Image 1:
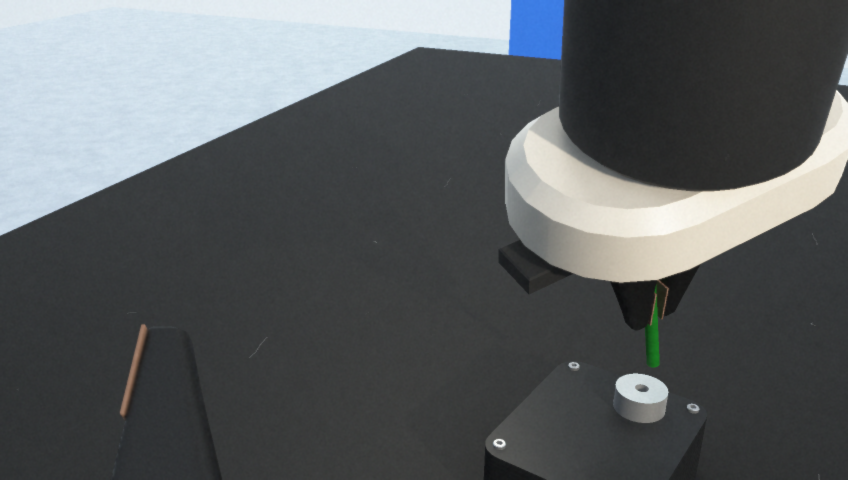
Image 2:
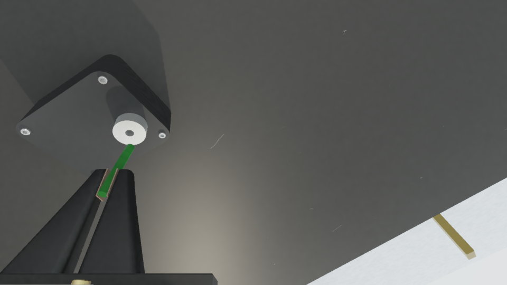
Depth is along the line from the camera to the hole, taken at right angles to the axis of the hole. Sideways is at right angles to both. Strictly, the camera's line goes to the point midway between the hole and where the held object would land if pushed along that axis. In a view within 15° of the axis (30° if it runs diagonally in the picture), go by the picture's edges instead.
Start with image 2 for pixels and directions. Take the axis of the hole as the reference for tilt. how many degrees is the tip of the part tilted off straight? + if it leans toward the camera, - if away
+5.7°
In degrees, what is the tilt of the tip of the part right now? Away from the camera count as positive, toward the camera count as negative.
-5.7°
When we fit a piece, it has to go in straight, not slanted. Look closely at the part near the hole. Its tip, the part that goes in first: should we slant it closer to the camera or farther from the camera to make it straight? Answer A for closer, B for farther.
B
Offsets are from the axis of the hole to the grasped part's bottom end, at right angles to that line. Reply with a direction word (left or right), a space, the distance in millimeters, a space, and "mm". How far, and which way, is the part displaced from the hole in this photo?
right 2 mm
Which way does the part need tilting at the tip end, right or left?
Left
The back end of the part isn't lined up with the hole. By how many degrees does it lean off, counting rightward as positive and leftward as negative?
-10.6°
